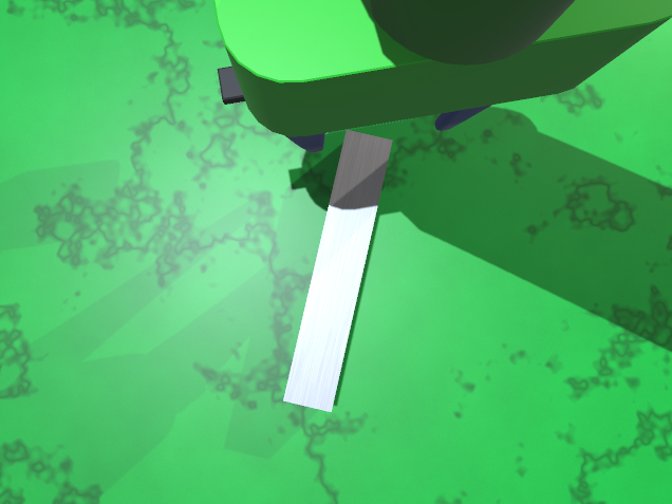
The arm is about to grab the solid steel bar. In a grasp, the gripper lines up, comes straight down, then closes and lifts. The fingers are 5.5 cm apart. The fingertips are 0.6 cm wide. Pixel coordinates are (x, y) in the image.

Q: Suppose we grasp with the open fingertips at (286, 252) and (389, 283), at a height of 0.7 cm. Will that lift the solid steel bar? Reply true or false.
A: true
